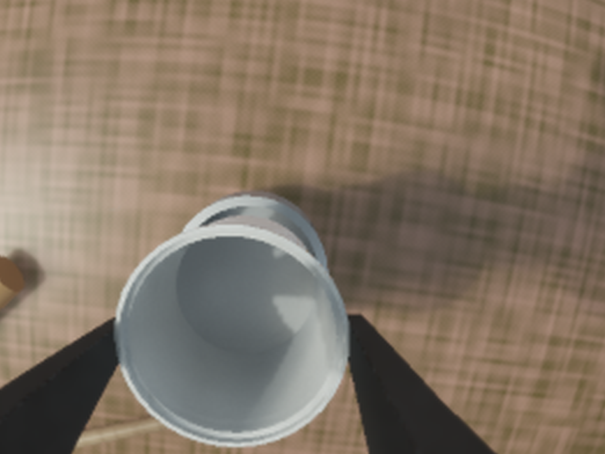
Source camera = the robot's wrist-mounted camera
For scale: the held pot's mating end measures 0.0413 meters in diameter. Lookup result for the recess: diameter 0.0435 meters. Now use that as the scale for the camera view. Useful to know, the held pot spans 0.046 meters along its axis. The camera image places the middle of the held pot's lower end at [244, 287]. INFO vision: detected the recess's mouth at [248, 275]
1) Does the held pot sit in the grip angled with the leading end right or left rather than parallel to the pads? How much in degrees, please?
0 degrees
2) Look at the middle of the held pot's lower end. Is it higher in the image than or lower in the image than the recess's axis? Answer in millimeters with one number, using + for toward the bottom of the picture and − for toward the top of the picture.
0.0
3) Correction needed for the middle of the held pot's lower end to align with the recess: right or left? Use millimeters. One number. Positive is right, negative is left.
0.0
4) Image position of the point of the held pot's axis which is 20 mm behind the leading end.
[239, 308]
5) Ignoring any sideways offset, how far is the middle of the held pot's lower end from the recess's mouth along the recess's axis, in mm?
Hard to tell when looking along the axis: about 10 to 28 mm. A look from the side would settle it.
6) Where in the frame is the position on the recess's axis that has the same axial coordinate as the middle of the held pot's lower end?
[245, 287]
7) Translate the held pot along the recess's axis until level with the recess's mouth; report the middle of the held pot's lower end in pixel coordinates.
[248, 275]
